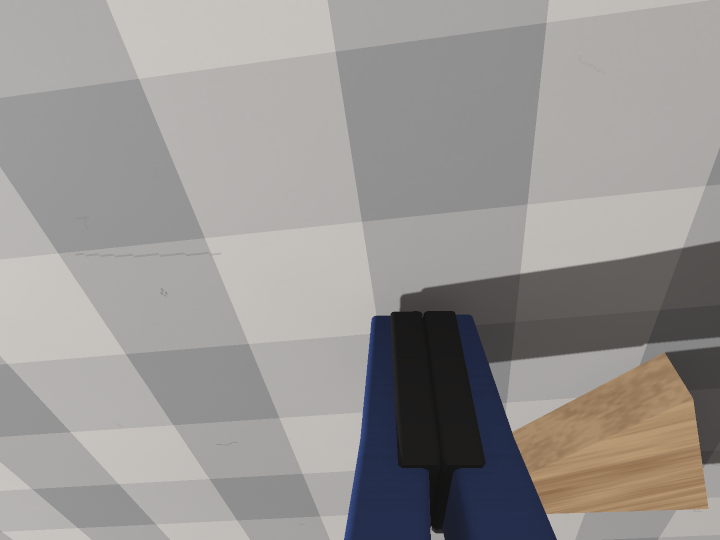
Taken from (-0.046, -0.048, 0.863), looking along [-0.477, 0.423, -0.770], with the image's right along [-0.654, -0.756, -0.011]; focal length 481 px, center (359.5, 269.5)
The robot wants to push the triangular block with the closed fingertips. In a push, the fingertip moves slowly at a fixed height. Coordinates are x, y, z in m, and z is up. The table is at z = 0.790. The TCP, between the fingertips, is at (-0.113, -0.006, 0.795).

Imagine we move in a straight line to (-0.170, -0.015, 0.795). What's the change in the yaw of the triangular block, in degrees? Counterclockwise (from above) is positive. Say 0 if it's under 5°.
0
